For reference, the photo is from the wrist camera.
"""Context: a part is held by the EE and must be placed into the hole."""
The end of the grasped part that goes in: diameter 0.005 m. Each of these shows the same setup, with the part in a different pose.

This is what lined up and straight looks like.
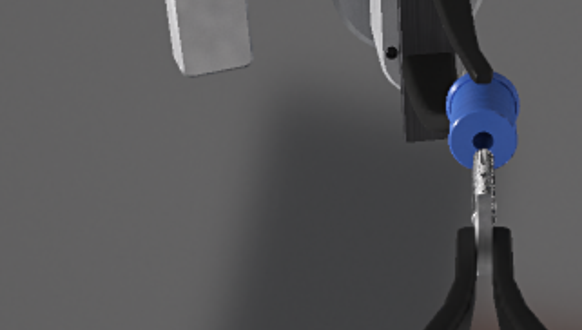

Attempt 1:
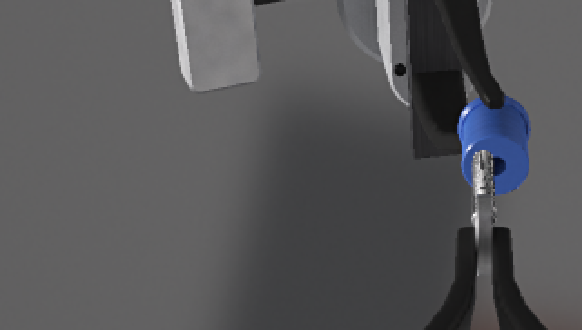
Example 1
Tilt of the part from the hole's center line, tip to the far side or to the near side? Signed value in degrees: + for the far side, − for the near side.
0
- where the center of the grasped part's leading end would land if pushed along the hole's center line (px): [482, 142]

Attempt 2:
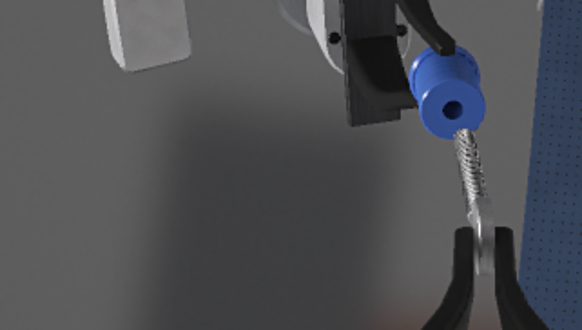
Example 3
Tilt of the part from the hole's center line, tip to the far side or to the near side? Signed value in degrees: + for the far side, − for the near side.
-10
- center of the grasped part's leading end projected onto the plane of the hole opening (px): [454, 104]

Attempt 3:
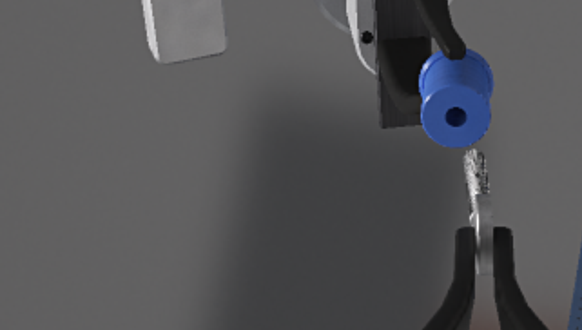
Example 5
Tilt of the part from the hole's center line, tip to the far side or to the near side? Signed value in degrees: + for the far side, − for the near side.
0
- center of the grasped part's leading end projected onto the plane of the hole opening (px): [473, 142]

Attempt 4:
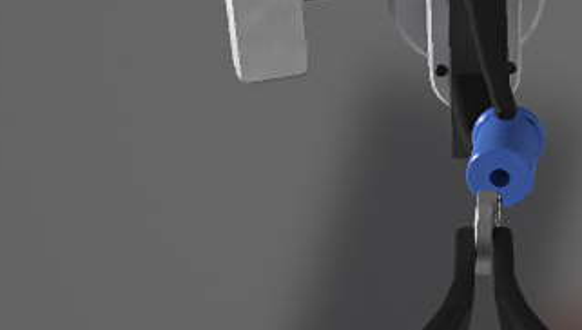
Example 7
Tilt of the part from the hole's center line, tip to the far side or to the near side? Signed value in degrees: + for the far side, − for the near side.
21
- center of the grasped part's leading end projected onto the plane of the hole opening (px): [496, 182]

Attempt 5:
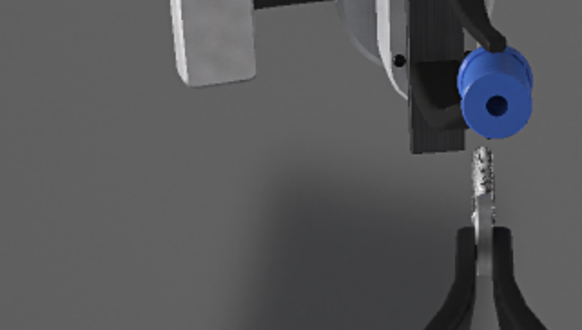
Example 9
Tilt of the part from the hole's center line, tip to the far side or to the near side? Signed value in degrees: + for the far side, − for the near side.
-7
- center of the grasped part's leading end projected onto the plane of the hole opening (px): [482, 146]

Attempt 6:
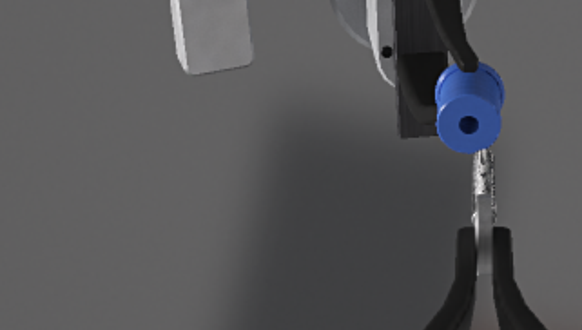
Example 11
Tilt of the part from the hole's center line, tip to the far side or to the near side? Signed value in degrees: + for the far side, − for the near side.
-1
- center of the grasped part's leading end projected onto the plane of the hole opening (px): [483, 121]

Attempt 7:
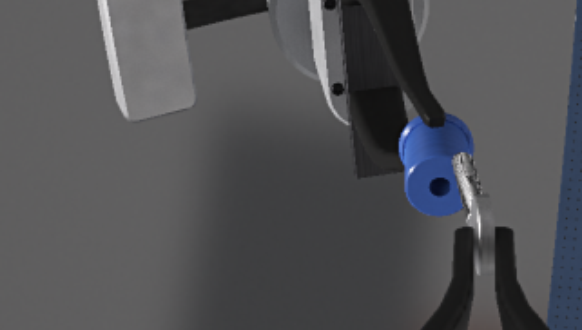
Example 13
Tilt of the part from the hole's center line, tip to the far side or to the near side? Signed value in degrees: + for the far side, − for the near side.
0
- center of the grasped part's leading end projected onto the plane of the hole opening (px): [461, 156]
